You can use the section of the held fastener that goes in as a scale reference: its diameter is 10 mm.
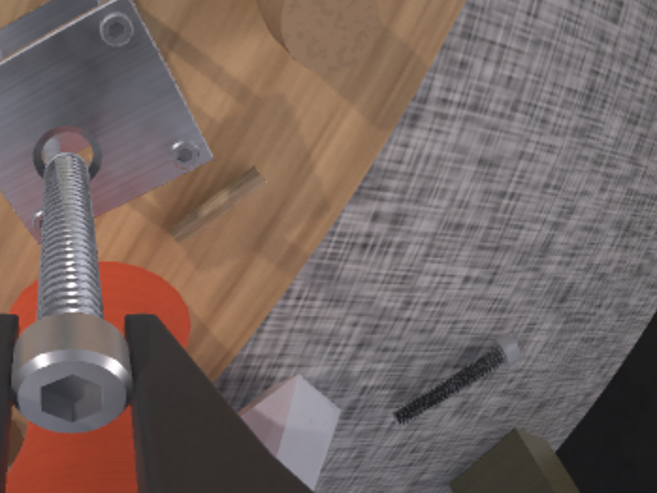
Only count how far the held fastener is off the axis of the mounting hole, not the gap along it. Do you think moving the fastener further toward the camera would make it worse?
No

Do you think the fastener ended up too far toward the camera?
No

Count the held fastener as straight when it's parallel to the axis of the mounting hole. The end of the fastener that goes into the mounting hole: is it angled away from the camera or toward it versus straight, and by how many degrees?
Away from the camera, 2.1°

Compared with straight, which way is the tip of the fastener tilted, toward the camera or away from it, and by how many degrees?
Away from the camera, 2.1°

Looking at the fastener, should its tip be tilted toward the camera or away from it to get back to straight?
toward
